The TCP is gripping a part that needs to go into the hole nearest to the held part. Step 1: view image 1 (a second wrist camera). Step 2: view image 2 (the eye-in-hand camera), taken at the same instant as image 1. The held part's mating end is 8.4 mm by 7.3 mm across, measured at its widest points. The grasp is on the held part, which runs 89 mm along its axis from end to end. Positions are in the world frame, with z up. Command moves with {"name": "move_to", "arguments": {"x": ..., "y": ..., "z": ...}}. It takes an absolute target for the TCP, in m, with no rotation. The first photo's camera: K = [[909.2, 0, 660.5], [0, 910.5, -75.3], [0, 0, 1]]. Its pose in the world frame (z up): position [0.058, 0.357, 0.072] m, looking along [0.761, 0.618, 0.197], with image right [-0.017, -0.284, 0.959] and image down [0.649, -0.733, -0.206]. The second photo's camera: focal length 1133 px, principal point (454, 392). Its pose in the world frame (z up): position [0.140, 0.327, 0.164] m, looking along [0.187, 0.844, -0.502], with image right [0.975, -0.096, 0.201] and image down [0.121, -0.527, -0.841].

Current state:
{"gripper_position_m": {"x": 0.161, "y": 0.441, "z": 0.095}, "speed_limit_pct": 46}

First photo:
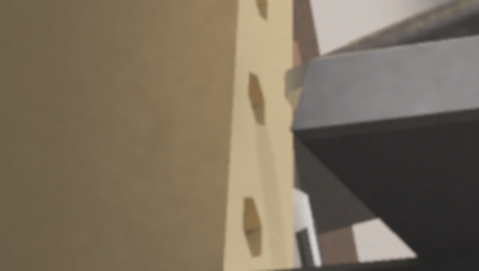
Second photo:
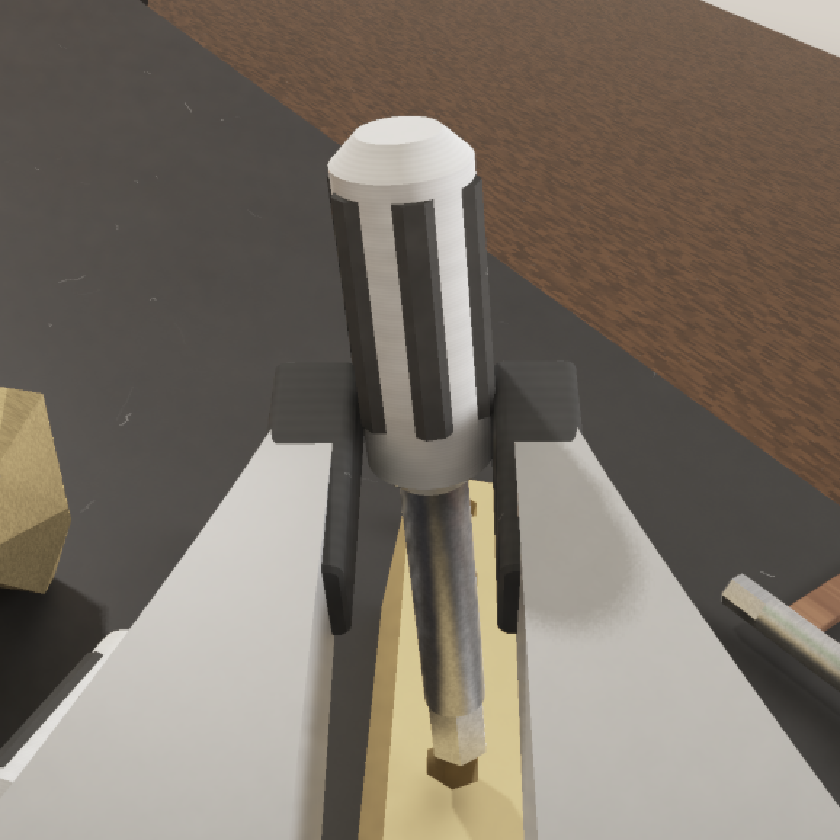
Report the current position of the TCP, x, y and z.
{"x": 0.161, "y": 0.441, "z": 0.095}
